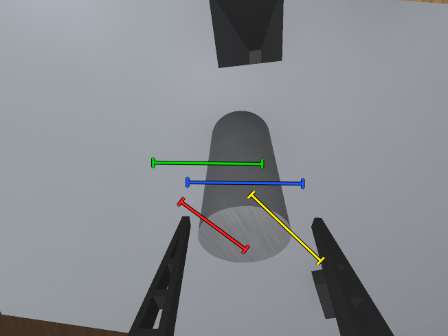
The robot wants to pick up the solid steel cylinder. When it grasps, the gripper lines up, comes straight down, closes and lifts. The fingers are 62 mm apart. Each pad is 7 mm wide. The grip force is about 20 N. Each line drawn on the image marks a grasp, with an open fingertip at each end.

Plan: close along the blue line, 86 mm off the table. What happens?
It slips out as the fingers close.
